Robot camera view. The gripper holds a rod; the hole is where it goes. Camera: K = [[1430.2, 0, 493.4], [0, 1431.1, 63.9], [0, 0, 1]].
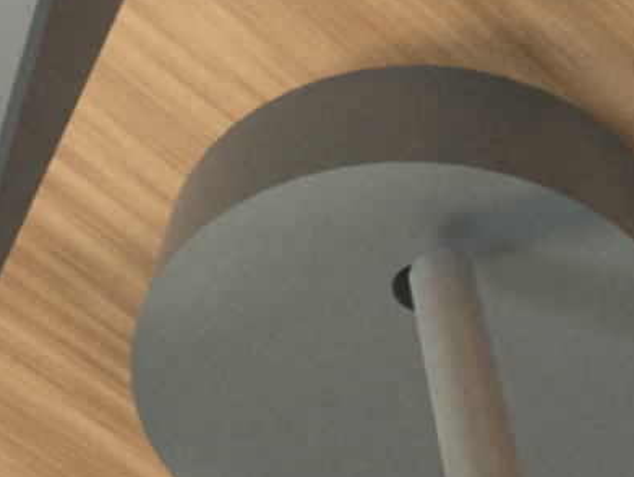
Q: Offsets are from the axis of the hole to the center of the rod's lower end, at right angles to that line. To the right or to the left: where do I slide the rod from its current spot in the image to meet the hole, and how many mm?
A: To the left, 1.7 mm

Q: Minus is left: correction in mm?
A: -1.7 mm

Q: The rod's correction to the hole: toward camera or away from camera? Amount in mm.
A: Away from camera, 6.4 mm.

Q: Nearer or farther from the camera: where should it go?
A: farther

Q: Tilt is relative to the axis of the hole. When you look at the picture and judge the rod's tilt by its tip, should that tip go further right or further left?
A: The tip should go further right.
